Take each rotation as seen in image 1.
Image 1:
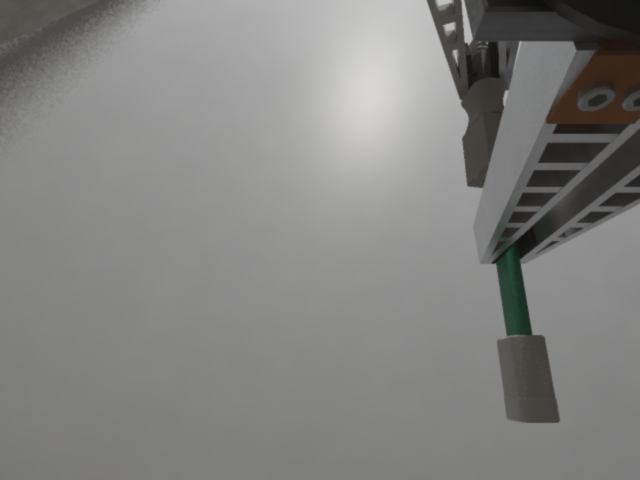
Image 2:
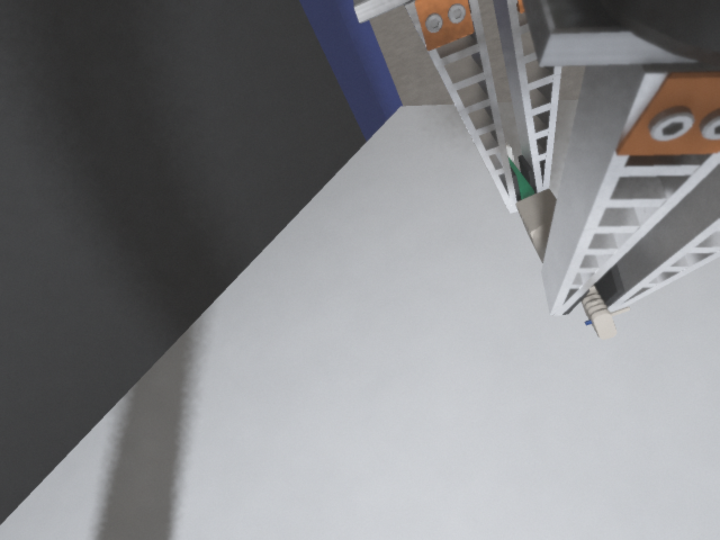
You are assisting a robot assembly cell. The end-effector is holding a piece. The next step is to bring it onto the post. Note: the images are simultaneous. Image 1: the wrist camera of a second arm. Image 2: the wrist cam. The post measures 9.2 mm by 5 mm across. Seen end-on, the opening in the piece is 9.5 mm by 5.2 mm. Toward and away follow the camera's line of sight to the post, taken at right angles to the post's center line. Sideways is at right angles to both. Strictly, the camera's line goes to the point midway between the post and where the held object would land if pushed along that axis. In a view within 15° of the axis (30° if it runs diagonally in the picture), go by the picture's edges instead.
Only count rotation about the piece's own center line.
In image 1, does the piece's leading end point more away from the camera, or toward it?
Toward
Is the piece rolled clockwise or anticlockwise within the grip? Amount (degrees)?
28° clockwise
